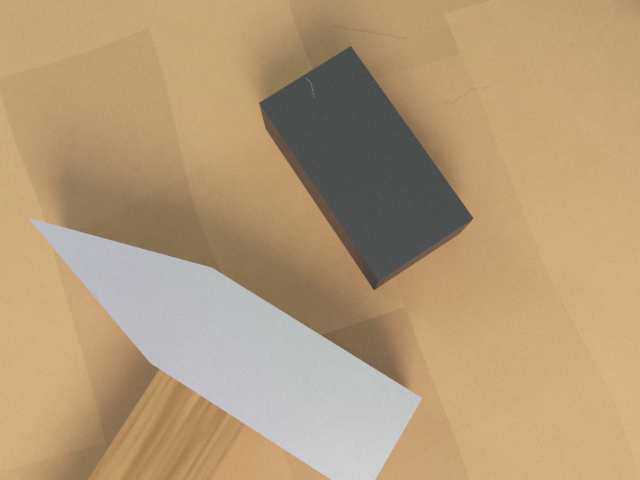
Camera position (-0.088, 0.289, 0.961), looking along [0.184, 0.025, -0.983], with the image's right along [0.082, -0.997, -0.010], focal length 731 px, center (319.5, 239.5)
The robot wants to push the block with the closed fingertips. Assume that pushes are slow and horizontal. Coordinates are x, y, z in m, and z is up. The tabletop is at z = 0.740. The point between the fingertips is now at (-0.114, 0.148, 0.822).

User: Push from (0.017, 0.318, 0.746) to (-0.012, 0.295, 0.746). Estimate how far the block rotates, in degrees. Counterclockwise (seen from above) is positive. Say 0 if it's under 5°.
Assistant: 0
